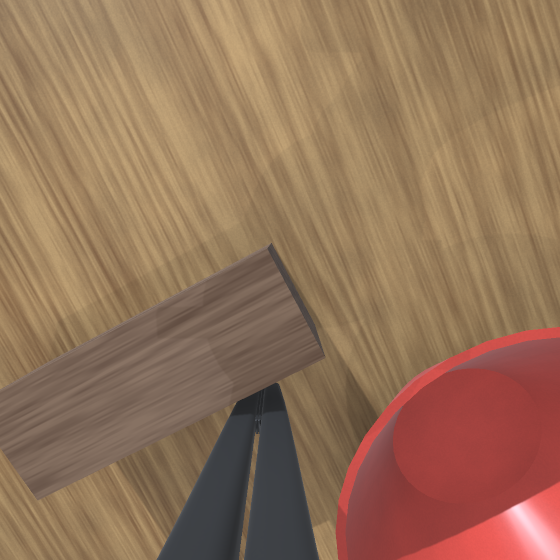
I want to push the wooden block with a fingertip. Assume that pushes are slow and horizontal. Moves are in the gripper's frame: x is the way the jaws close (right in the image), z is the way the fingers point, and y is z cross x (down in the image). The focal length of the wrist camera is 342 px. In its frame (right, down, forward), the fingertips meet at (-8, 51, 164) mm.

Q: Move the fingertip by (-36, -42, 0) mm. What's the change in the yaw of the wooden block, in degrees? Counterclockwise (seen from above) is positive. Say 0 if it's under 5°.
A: 34

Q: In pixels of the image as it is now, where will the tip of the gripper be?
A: (184, 301)
